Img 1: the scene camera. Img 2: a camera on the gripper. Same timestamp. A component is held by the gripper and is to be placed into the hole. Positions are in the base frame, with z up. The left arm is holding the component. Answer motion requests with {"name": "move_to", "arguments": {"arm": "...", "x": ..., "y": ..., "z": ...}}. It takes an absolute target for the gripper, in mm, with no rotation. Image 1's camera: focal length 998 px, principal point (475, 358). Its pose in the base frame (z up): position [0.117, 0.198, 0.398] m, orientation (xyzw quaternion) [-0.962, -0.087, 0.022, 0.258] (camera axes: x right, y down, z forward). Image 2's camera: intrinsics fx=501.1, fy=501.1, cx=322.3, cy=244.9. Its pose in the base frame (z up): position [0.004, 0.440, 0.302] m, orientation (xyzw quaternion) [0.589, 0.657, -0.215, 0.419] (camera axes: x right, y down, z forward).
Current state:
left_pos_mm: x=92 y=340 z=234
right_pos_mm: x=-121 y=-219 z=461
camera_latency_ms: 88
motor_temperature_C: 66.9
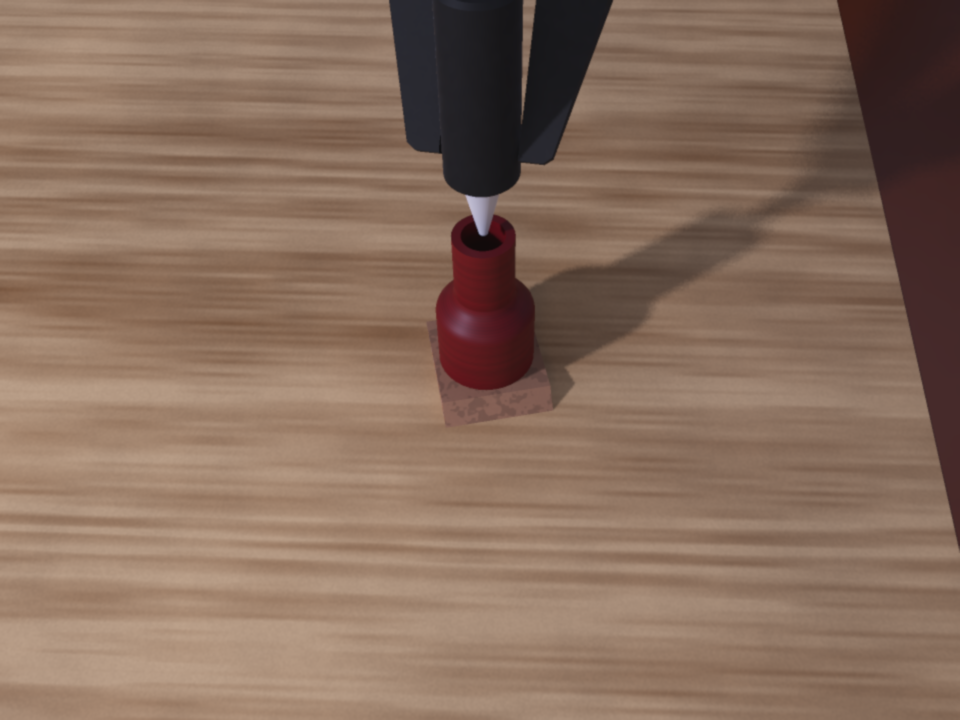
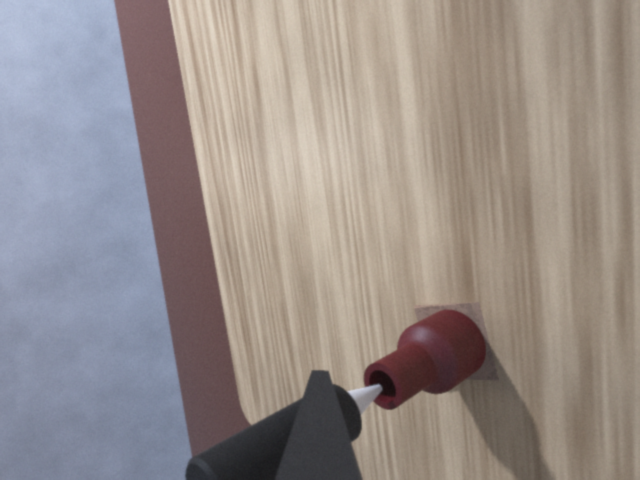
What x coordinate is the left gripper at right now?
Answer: 92

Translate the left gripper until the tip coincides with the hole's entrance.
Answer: {"name": "move_to", "arguments": {"arm": "left", "x": 92, "y": 340, "z": 233}}
